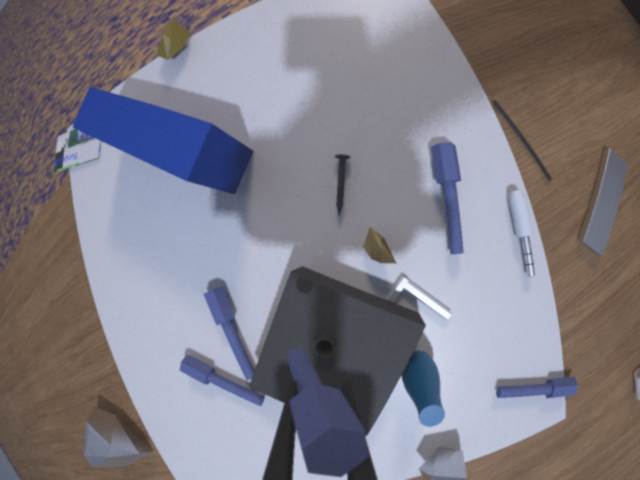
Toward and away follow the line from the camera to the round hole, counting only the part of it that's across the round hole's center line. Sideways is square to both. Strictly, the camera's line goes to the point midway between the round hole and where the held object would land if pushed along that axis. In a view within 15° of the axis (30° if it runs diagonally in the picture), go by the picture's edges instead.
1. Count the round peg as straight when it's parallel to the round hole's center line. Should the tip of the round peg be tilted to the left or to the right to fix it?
The tip should be tilted to the right.

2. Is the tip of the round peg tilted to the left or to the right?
The tip is tilted to the left.

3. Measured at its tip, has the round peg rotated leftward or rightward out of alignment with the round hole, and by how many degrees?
Leftward, 17°

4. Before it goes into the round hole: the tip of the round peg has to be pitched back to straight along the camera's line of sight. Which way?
Toward the lens

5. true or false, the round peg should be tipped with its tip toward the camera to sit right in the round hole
true

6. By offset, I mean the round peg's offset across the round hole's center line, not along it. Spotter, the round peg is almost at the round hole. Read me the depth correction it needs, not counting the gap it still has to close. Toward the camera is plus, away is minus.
-7.9 mm

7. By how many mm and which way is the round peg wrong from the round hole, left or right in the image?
9.8 mm left

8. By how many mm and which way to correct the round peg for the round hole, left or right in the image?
9.8 mm right
